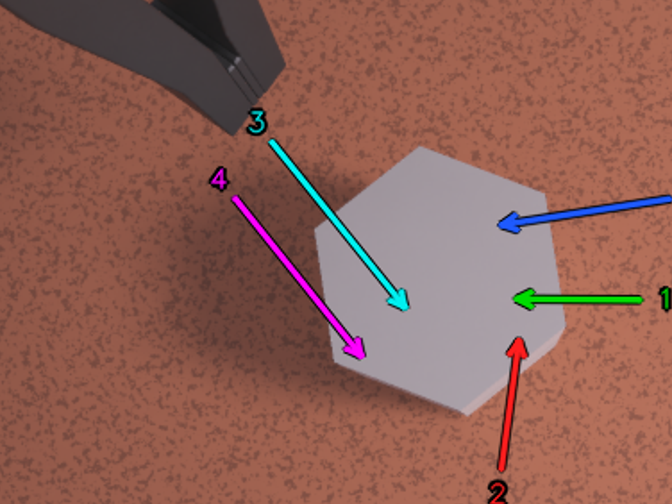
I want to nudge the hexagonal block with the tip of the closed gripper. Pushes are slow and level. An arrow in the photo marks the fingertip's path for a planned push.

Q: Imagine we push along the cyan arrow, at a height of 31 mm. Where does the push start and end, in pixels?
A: From (271, 142) to (404, 307)

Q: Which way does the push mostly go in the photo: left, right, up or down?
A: down

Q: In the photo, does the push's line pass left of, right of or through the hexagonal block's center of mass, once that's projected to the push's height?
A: Left of it

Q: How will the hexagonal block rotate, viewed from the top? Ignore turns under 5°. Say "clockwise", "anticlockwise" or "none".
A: anticlockwise
